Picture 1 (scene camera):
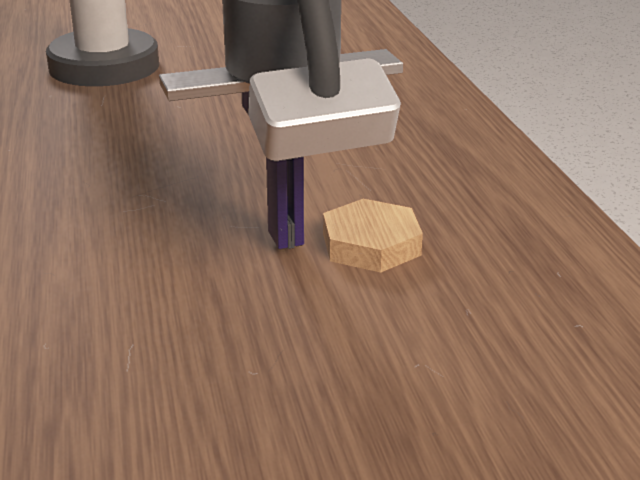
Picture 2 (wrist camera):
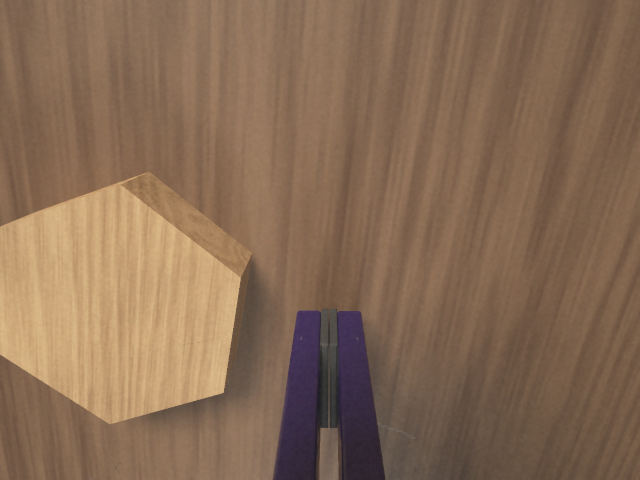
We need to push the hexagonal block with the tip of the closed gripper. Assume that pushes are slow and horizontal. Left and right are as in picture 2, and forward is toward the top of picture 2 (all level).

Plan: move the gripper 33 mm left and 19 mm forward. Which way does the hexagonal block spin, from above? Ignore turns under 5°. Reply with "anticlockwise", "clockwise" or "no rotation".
anticlockwise

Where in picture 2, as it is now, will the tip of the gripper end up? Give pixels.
(188, 273)

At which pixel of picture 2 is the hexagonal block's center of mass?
(128, 301)

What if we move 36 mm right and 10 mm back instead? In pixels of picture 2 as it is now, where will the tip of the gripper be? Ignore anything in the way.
(472, 381)

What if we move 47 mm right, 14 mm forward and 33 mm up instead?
(620, 390)
